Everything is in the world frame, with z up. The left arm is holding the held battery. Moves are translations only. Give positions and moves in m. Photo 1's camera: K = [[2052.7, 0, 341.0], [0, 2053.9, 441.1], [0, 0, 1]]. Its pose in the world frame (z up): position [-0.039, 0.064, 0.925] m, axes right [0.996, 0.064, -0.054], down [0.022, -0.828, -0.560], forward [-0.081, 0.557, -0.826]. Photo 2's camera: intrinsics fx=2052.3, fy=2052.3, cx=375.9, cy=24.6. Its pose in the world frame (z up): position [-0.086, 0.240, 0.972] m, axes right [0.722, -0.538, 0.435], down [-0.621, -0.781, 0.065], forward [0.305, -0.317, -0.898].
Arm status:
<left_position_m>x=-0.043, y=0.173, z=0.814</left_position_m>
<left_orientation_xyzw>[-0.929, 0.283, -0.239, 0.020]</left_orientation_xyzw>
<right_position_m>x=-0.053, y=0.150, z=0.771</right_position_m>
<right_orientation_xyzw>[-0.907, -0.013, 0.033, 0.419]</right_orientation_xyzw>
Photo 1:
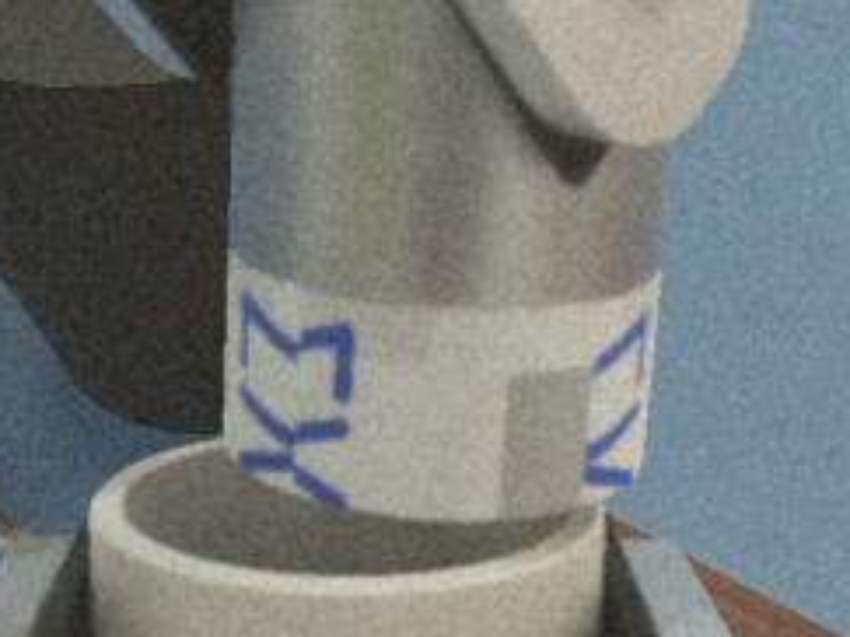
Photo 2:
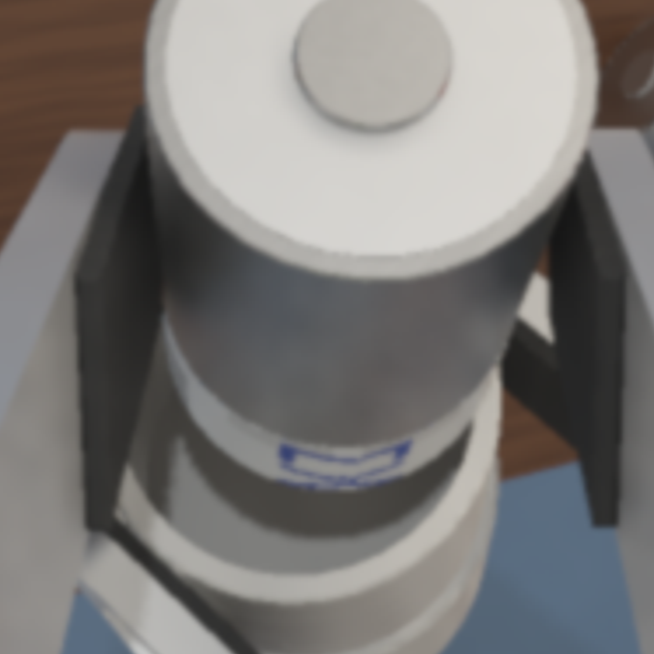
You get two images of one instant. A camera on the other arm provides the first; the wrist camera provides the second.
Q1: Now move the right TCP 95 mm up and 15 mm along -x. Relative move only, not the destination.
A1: x=-0.015, y=0.000, z=0.095
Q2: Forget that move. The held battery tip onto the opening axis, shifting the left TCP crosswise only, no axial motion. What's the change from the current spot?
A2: x=-0.007, y=-0.001, z=0.001
